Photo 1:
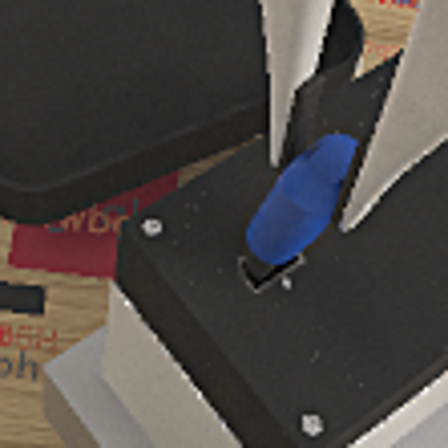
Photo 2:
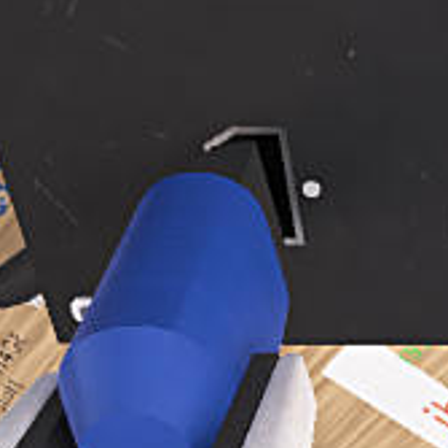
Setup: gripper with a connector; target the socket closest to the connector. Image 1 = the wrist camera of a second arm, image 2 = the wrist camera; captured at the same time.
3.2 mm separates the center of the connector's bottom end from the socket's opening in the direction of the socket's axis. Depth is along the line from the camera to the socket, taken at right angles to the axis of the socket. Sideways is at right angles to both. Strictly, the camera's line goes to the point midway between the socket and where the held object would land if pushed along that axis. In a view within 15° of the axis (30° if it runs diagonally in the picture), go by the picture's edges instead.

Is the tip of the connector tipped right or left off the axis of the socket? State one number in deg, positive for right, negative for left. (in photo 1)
-7

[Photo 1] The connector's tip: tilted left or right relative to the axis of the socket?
left

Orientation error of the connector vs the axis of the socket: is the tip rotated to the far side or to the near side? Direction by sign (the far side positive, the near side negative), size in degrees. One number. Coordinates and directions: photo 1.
4

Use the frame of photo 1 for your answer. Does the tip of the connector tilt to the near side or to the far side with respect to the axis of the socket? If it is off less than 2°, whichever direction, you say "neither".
far side

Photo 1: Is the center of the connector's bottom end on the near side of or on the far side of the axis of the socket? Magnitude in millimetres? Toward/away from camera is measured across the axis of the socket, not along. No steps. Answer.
1 mm to the far side

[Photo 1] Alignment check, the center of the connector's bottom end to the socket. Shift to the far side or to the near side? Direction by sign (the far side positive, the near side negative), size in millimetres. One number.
-1

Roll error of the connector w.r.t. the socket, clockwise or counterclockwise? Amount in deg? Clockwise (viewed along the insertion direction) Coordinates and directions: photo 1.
6° counterclockwise

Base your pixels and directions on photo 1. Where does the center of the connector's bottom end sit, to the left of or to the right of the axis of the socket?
left
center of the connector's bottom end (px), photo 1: (268, 252)
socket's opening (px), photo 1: (268, 262)
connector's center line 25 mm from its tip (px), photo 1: (298, 211)
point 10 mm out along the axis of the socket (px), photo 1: (275, 242)
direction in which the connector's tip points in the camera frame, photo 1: [-0.13, 0.34, 0.93]
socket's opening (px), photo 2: (254, 187)
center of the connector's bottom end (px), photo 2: (237, 197)
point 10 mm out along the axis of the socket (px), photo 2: (229, 224)
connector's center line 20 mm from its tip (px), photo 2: (210, 280)
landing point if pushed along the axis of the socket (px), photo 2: (245, 186)
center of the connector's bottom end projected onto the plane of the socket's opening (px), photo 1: (265, 258)

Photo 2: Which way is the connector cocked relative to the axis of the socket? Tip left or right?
left

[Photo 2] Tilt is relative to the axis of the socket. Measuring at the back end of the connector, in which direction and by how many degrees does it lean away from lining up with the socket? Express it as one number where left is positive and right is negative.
-7°
